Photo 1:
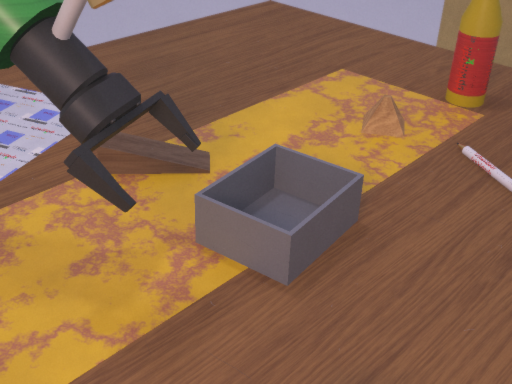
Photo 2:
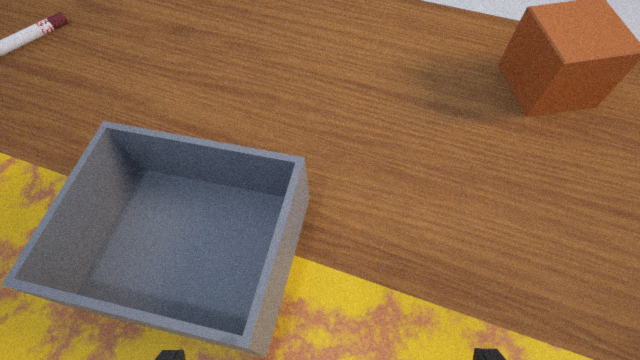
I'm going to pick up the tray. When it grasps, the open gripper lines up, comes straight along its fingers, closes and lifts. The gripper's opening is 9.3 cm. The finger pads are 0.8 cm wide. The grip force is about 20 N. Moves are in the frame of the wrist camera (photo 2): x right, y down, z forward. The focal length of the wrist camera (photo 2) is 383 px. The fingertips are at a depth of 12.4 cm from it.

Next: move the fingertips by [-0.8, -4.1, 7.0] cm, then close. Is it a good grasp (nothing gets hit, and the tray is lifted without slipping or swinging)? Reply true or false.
true
